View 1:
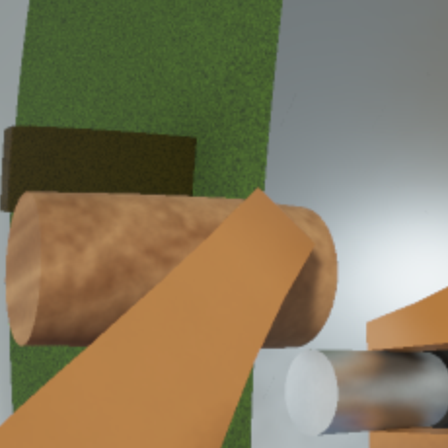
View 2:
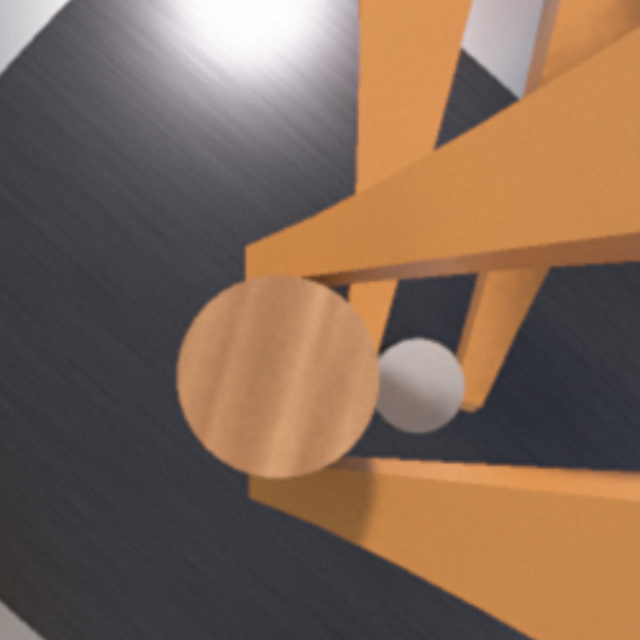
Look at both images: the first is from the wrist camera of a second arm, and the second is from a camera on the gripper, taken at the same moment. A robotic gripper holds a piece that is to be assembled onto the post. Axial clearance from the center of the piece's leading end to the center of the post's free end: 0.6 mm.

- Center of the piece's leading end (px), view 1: [294, 277]
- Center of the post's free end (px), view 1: [310, 392]
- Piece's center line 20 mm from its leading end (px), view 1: [184, 272]
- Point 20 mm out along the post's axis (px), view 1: [199, 395]
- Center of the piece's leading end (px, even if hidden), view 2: [290, 370]
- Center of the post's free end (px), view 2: [418, 386]
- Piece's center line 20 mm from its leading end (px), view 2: [285, 372]
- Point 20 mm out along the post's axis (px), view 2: [430, 388]
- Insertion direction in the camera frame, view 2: [0.06, -0.03, 1.00]
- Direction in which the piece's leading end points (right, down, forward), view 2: [0.03, -0.04, 1.00]
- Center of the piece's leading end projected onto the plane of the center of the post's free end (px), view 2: [290, 370]
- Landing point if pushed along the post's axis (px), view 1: [297, 277]
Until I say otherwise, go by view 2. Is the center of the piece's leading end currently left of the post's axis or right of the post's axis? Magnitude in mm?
19 mm left
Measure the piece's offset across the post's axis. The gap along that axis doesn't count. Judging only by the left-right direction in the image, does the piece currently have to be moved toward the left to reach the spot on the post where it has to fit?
No
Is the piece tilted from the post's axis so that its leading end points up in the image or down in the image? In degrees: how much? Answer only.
1 deg up
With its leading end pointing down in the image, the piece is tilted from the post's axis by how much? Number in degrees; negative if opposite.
-1
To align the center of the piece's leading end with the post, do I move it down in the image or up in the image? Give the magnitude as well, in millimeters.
2 mm down
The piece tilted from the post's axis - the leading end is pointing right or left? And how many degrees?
2 deg left
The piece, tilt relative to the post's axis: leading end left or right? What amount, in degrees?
2 deg left
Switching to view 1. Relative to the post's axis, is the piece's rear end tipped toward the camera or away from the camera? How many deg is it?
0 deg
